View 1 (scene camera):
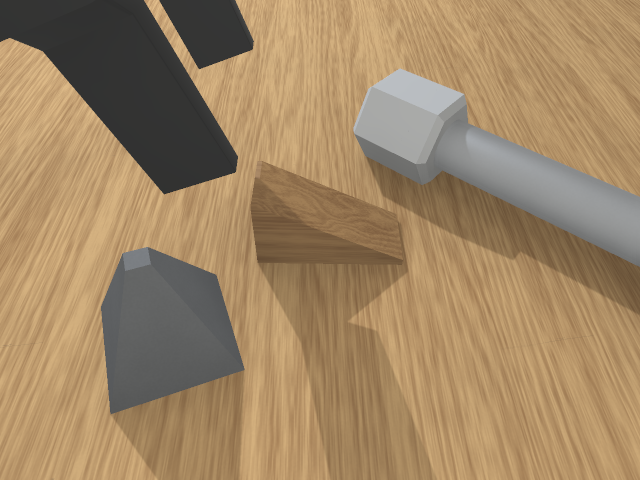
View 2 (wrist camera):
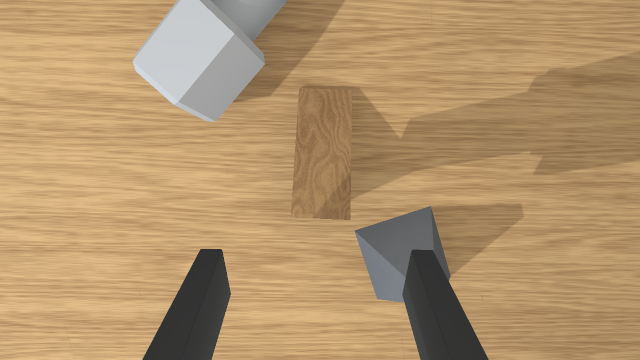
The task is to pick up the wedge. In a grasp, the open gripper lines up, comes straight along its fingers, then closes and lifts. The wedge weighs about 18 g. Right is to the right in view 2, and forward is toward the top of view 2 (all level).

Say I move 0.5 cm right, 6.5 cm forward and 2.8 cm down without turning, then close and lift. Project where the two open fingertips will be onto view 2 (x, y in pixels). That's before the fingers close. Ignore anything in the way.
(249, 94) and (406, 95)

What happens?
The fingers miss it, and close on air.
